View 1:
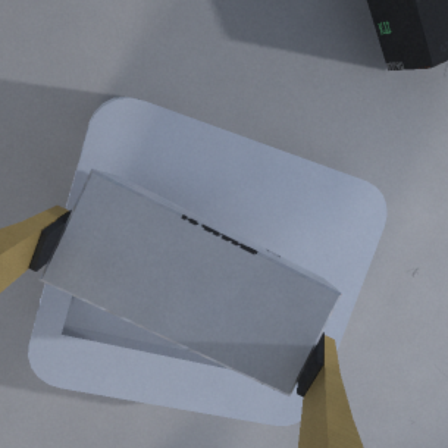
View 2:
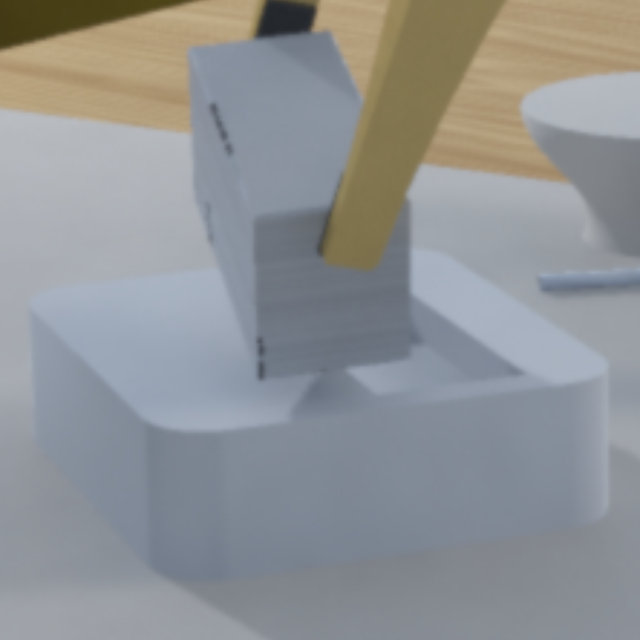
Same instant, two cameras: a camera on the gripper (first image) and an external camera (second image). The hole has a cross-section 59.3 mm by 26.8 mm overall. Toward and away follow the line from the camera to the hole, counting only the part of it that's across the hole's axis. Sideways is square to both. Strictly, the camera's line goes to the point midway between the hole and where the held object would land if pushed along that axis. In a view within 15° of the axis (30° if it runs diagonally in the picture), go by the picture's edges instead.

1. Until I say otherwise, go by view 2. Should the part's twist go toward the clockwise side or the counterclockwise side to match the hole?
counterclockwise
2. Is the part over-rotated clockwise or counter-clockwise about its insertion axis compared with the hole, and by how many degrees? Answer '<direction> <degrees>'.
clockwise 9
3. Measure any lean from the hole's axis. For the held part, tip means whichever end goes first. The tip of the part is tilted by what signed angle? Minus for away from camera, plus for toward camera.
-16°
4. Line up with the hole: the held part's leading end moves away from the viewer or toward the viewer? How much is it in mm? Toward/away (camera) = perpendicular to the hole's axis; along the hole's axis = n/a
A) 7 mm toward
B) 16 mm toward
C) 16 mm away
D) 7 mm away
D
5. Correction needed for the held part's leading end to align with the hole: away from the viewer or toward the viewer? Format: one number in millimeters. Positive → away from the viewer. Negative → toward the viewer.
7
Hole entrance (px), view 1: [181, 314]
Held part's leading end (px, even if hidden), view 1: [203, 272]
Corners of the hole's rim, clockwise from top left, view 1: [87, 241], [291, 295], [262, 376], [61, 334]
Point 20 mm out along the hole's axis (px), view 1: [192, 340]
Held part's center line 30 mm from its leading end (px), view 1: [194, 286]
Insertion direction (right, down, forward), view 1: [-0.30, -0.29, 0.91]
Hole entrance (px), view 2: [385, 334]
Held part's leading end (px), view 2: [298, 278]
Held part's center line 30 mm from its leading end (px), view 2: [294, 125]
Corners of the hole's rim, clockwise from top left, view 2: [254, 298], [393, 281], [527, 374], [376, 394]
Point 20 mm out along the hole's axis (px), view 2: [384, 222]
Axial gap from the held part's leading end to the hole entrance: 12 mm
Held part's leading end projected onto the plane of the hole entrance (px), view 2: [299, 347]
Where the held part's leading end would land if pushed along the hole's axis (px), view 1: [195, 260]
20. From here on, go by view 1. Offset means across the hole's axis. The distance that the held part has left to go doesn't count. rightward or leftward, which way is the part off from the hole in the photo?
rightward
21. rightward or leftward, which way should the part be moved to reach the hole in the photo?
leftward
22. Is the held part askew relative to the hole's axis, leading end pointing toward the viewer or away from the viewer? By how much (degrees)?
Away, 15 deg
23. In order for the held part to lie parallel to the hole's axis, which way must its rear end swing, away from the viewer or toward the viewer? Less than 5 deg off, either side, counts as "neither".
Away
